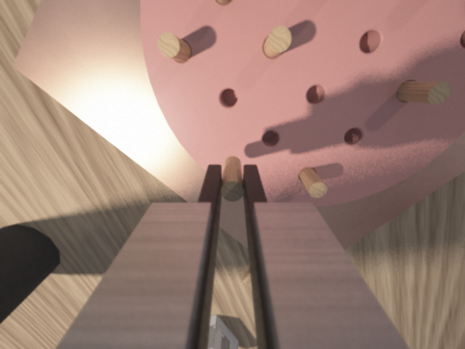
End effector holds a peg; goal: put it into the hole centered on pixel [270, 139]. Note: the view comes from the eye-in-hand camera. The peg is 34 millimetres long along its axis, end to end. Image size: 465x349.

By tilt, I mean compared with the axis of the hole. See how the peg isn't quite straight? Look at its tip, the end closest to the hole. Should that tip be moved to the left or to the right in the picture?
Right
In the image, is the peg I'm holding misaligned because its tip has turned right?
No
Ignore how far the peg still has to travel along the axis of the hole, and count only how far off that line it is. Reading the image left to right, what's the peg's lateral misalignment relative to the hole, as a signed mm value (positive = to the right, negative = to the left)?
-25 mm
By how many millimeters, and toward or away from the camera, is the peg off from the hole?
7 mm away from the camera.
